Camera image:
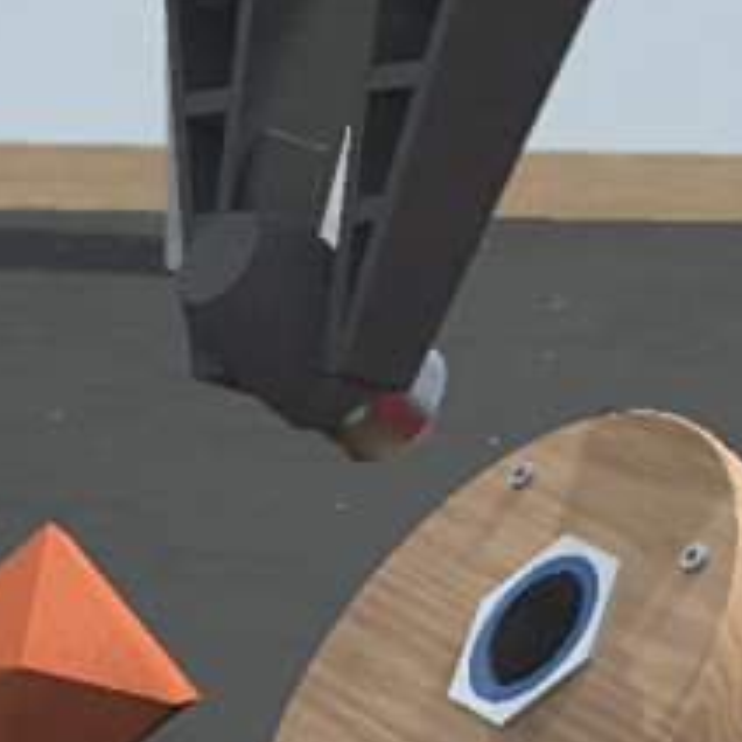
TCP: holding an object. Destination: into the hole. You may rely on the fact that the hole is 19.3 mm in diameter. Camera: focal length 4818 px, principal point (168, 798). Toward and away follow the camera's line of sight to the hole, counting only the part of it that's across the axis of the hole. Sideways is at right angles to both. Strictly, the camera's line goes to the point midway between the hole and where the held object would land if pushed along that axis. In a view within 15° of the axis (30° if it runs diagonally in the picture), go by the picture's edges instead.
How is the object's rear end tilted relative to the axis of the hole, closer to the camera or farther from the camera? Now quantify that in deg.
7 degrees closer
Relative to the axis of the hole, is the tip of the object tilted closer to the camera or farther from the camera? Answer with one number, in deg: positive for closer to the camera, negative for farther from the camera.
-7
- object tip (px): (405, 415)
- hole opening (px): (533, 628)
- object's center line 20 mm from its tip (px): (312, 337)
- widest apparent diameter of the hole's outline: 137 px
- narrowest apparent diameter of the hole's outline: 69 px
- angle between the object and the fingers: 72 degrees
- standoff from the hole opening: 36 mm
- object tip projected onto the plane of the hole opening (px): (579, 558)
